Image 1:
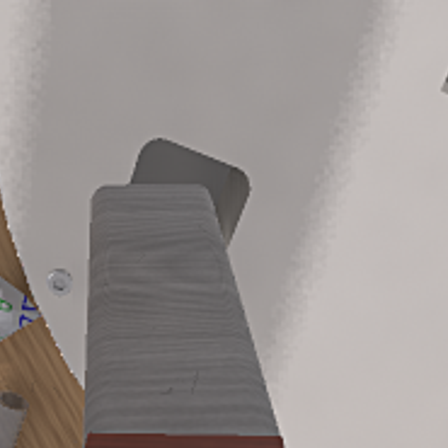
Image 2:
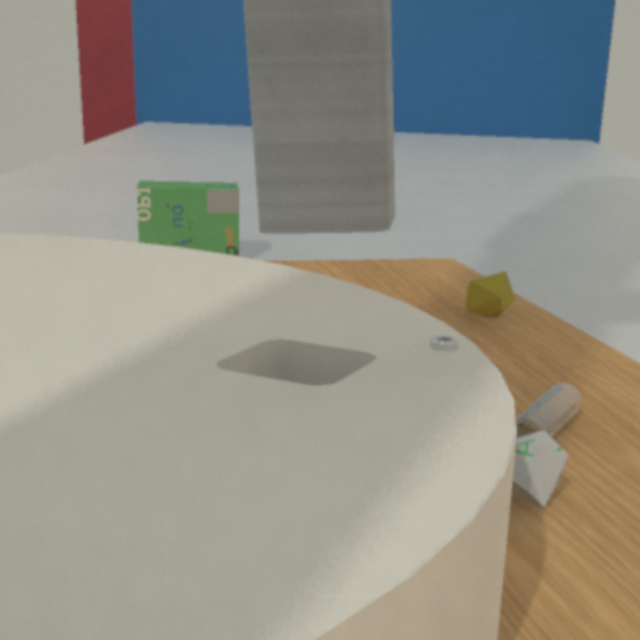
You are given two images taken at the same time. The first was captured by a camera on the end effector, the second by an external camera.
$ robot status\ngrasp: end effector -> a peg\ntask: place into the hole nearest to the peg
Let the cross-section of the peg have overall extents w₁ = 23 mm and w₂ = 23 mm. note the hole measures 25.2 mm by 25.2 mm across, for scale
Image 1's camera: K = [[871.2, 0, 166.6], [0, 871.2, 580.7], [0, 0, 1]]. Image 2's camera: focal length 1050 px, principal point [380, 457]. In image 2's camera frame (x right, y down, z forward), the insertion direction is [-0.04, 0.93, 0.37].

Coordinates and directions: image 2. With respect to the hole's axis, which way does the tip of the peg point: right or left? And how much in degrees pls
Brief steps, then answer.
Tip at [329, 223]
30 mm back along its center line: [321, 45]
If it were straight, that would be at [334, 46]
The difference has a component of 12.1 px left
At about 5.84 px/mm, that's 12.1 / 5.84 = 2.1 mm
Its back end leans asin(2.1 / 30) = 4° that way, so its tip points right
=> Right, 4°
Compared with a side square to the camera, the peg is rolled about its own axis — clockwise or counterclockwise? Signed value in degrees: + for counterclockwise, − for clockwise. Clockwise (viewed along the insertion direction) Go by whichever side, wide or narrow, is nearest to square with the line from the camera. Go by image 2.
-7
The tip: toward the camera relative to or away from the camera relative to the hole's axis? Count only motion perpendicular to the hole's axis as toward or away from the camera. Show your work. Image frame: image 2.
Image 2: tip at [329, 223], hole at [298, 360]
Image 1: tip at [151, 246], hole at [181, 211]
Let g be the gap along the axis, d the offset away from image 2's camera, and s the offset to the right in image 2
s ≈ 5.5 mm
In image 2 it looks 25.1 mm out along the axis: 0.96 g + 0.28 d = 25.1
In image 1 it looks 6.2 mm out along the axis: 0.3 g + 0.95 d + 0.11 s = 6.2
Solving: g = 26.9 mm, d = -2.6 mm
=> Toward
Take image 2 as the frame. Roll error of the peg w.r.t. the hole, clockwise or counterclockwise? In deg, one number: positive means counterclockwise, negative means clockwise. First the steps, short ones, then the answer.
Across its tip, its midline runs from [267, 224] to [392, 221]
Matched to the hole, that would run from [274, 220] to [387, 225]
So it's rolled about 20° counterclockwise
=> 20
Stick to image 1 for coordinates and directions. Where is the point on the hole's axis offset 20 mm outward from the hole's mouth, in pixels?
[181, 244]
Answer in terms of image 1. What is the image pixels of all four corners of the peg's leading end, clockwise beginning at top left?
[89, 185], [212, 183], [208, 301], [96, 304]
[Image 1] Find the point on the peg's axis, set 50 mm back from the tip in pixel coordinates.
[165, 365]
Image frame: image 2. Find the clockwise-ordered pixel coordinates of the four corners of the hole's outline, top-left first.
[206, 366], [272, 337], [383, 355], [327, 388]
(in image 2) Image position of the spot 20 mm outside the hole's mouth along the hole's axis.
[299, 257]
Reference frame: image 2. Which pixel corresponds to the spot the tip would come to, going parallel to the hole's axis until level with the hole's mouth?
[326, 365]
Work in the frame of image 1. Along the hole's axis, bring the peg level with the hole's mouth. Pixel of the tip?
[155, 201]
